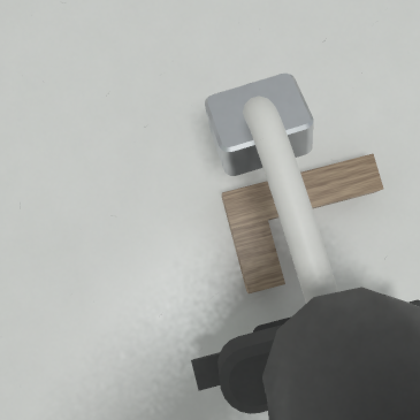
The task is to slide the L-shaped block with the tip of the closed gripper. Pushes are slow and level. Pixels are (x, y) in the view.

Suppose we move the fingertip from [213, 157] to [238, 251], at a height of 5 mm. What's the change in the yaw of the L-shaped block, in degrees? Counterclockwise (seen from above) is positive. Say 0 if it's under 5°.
37
